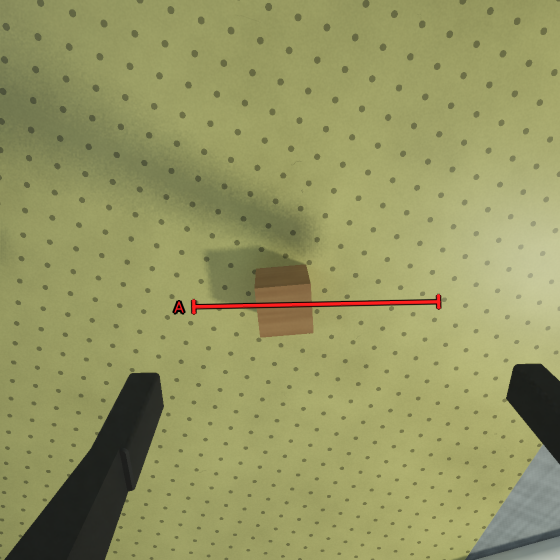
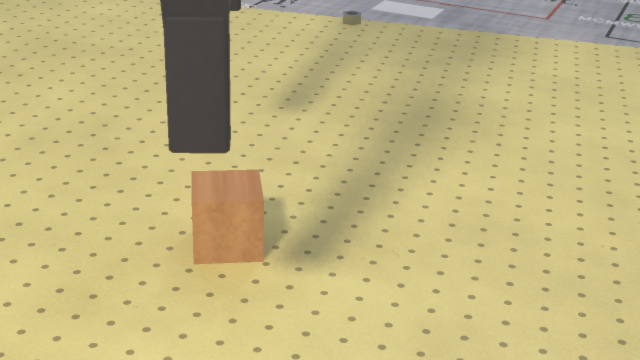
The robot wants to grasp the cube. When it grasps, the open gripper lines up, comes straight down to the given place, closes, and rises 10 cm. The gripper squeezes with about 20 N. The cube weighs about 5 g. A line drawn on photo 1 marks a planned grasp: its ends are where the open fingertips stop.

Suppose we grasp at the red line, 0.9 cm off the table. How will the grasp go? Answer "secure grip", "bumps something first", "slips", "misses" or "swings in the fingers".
secure grip

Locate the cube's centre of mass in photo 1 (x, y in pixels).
(283, 299)
